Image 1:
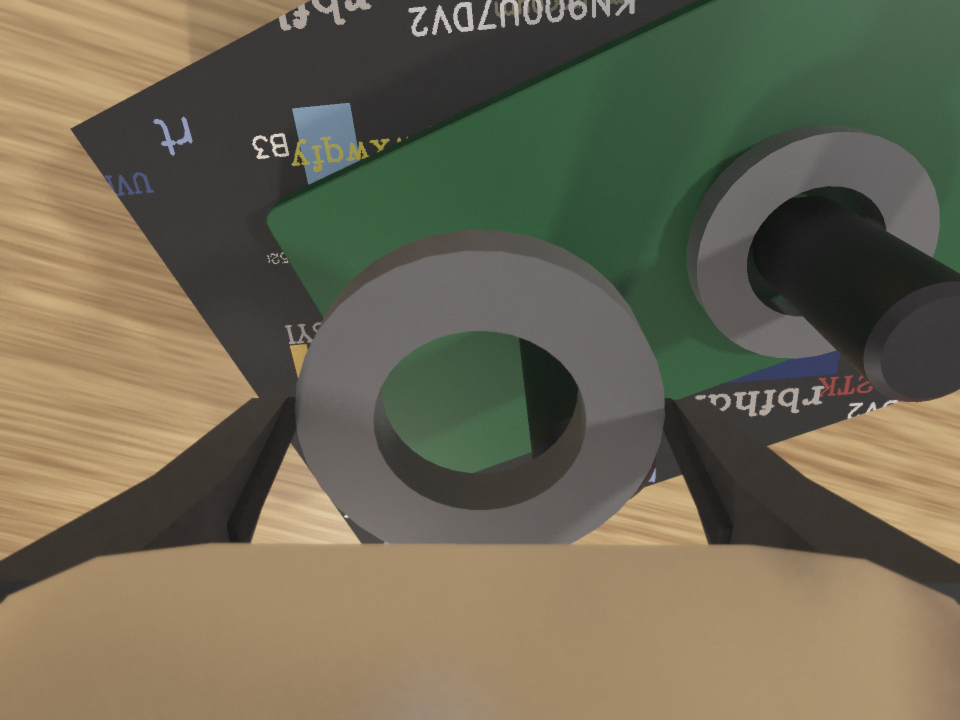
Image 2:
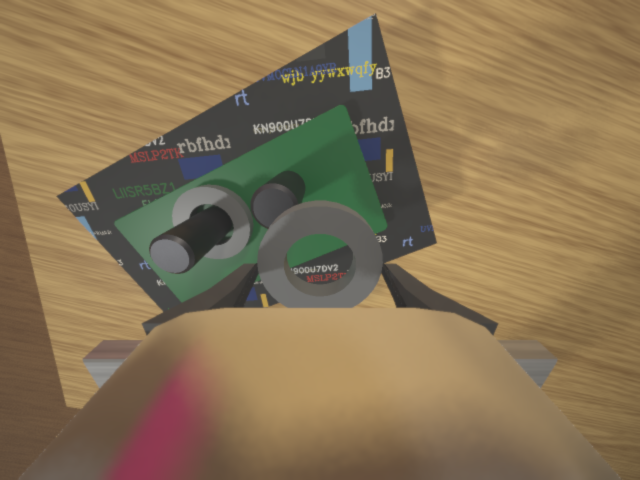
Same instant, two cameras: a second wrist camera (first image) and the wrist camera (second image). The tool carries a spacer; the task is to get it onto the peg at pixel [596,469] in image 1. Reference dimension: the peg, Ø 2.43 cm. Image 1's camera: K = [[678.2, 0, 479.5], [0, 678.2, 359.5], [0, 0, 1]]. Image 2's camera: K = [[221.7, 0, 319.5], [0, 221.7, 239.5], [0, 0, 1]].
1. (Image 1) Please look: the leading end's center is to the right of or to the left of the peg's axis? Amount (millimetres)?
18.8 mm left
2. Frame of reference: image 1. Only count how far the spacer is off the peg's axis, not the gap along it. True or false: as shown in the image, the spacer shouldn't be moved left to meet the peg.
True
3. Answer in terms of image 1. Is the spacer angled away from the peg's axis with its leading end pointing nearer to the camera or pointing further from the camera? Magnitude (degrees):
0°
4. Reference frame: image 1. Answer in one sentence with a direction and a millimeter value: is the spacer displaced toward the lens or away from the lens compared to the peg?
It is displaced 25.4 mm toward the lens.
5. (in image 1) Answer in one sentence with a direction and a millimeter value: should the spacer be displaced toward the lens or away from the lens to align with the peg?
It should be displaced 25.4 mm away from the lens.
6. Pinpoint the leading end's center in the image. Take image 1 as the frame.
(479, 394)
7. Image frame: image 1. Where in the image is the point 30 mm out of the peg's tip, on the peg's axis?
(625, 587)
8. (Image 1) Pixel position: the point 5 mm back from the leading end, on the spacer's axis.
(479, 409)
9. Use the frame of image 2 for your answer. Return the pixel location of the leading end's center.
(320, 256)
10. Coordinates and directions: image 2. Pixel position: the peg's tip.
(273, 209)
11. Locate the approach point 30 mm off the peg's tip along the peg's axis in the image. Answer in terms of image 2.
(258, 230)
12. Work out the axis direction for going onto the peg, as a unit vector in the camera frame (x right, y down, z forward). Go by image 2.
[0.00, -0.40, 0.92]
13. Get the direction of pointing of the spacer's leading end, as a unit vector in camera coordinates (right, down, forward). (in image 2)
[0.00, -0.40, 0.91]
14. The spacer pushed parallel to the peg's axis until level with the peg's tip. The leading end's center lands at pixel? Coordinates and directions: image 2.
(320, 249)
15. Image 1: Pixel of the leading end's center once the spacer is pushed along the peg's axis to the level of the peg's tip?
(479, 369)
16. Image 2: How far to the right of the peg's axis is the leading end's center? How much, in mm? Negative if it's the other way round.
27.8
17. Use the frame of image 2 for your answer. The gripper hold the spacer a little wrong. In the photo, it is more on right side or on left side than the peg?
Right side
